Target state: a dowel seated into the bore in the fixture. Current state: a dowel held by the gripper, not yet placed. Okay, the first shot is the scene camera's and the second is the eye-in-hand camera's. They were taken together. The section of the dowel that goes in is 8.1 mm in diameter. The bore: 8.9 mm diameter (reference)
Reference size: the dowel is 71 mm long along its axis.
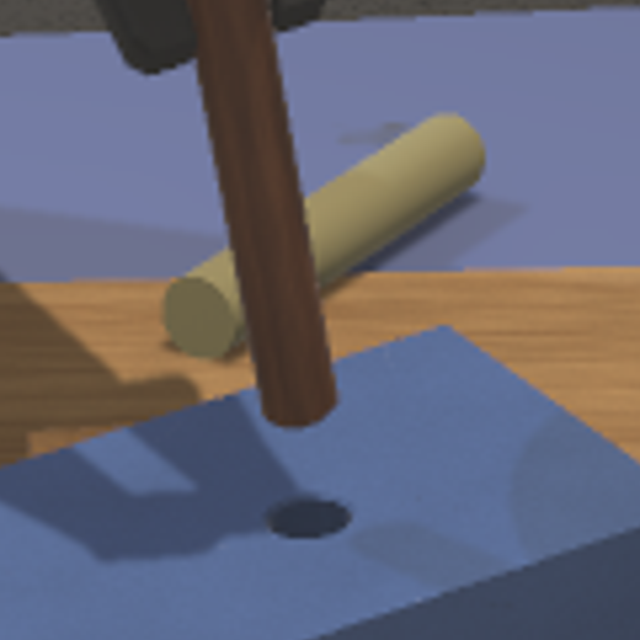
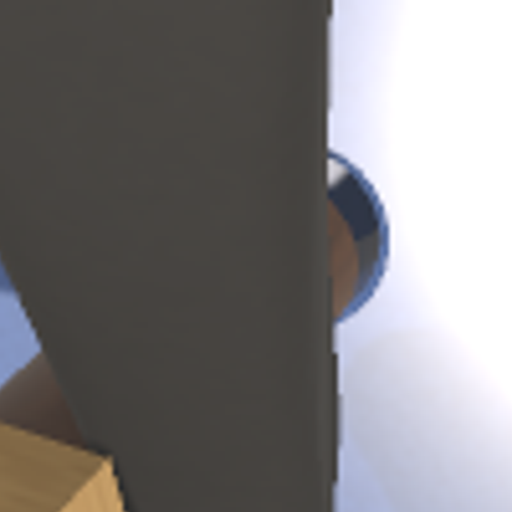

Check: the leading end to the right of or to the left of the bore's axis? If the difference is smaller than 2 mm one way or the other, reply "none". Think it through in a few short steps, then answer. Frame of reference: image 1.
Leading end at [301, 411], bore at [309, 516]
Gap along the axis ≈ 12.0 mm
Pushed straight in, it lands at [308, 513]
Its miss has a component of 0.8 px left
Scale that way ≈ 9.47 px/mm
Offset = 0.8 / 9.47 = 0.1 mm
Answer: none
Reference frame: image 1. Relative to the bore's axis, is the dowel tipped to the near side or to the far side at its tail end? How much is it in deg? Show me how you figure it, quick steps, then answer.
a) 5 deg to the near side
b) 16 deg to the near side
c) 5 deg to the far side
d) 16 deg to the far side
If it were straight, the dowel would be seen about 63° from end-on
It's seen about 58° from end-on
Its tail end leans 63 - 58 = 5° to the near side, so its leading end points to the far side
Answer: a
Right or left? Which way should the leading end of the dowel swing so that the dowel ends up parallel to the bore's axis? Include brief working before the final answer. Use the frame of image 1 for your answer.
Leading end at [301, 411]
30 mm back along its center line: [254, 155]
If it were straight, that would be at [281, 139]
The difference has a component of 28.8 px left
At about 10.12 px/mm, that's 28.8 / 10.12 = 2.8 mm
Its tail end leans asin(2.8 / 30) = 5° that way, so its leading end points right
Answer: Left
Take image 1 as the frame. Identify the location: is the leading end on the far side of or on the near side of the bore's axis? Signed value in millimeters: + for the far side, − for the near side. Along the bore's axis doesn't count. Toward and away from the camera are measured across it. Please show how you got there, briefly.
Leading end at [301, 411], bore at [309, 516]
Gap along the axis ≈ 12.0 mm
Pushed straight in, it lands at [308, 513]
Its miss has a component of 3.1 px to the far side
Scale that way ≈ 4.57 px/mm
Offset = 3.1 / 4.57 = 0.7 mm
Answer: 0.7
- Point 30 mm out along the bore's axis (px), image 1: [290, 254]
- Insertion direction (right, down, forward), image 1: [0.13, 0.78, 0.61]
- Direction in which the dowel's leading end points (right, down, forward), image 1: [0.23, 0.72, 0.66]
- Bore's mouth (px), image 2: [292, 237]
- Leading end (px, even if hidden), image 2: [276, 257]
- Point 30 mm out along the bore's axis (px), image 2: [244, 330]
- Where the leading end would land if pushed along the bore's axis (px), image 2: [293, 224]
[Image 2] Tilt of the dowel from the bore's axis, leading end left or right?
Right
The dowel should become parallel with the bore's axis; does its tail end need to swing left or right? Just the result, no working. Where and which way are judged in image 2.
Right
